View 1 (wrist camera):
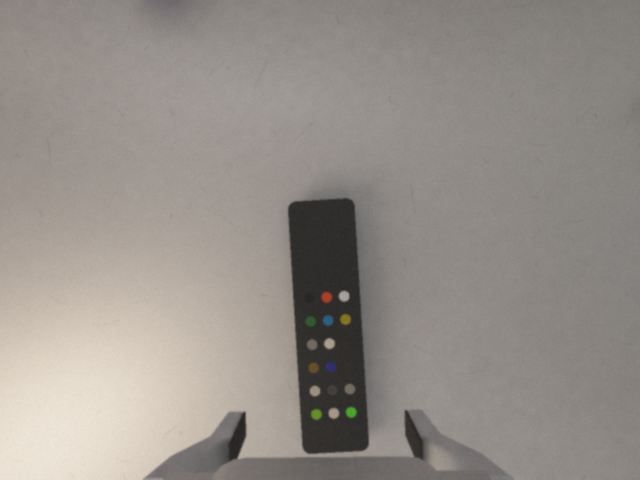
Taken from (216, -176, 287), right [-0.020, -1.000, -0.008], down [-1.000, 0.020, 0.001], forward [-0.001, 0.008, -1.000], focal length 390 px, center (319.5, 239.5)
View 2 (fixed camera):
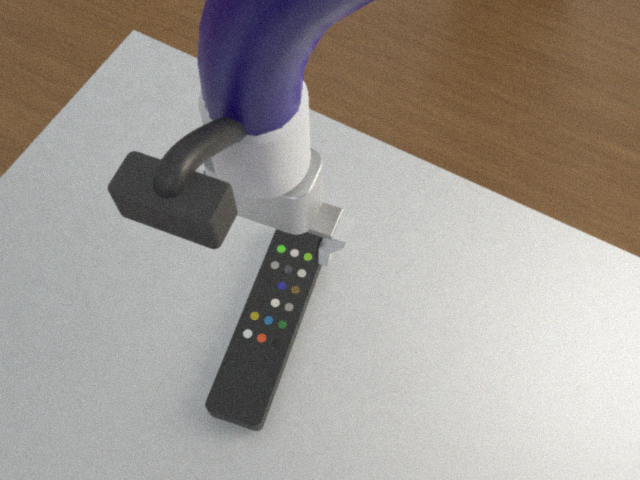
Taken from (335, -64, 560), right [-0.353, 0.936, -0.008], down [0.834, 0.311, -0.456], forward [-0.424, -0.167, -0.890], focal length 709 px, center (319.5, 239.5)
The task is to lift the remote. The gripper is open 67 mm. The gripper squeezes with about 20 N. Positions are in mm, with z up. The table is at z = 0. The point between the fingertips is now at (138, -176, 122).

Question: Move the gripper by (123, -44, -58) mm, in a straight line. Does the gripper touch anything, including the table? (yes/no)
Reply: no

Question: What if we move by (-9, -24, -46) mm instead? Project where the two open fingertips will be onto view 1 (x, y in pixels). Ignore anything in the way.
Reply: (307, 400) and (431, 399)

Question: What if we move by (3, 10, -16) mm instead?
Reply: (232, 400) and (376, 399)

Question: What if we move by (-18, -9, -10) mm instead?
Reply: (272, 453) and (421, 452)

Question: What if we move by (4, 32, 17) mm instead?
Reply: (153, 435) and (329, 434)

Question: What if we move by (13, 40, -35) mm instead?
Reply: (180, 368) and (311, 367)

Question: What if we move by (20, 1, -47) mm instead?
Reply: (261, 347) and (384, 345)

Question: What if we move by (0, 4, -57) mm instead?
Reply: (259, 376) and (377, 375)

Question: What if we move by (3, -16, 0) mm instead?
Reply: (284, 415) and (443, 413)
